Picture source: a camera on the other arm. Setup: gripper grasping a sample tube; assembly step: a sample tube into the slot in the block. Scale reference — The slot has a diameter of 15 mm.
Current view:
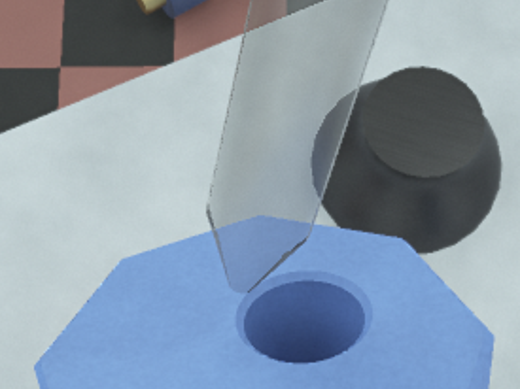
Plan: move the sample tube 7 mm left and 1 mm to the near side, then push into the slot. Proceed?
Not yet. That move goes the wrong way. Swing the sample tube's tail end 17.3 degrees left and 5.1 degrees to the far side, pivoting on its tip. Move the sample tube 7 mm right and 1 mm to the near side. Then guide it straight in.

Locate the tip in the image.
(240, 284)

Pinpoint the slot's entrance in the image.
(303, 314)

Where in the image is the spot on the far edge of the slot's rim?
(297, 275)

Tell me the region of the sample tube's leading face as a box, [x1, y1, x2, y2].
[228, 275, 252, 293]

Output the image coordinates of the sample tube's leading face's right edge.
(253, 285)

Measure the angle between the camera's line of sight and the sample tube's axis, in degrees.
46.8 degrees

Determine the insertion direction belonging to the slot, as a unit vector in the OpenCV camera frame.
[0.10, 0.75, 0.65]

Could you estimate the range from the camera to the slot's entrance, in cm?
10.4 cm

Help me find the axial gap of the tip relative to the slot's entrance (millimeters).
5 mm

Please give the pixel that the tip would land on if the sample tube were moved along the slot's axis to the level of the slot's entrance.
(245, 313)
